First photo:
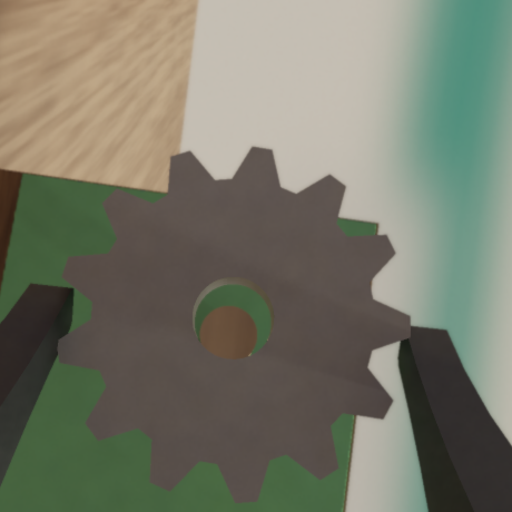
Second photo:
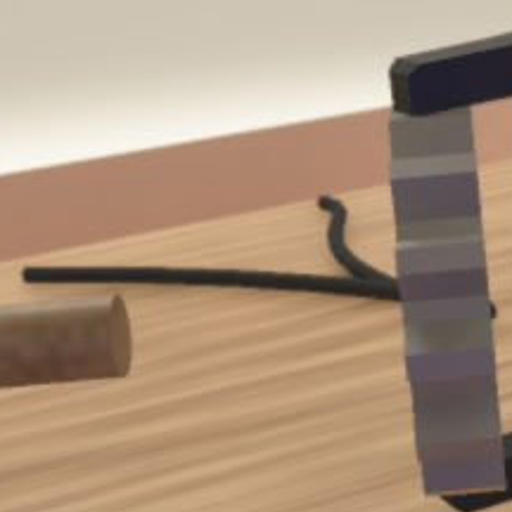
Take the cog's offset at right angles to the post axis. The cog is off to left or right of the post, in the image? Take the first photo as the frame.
Right
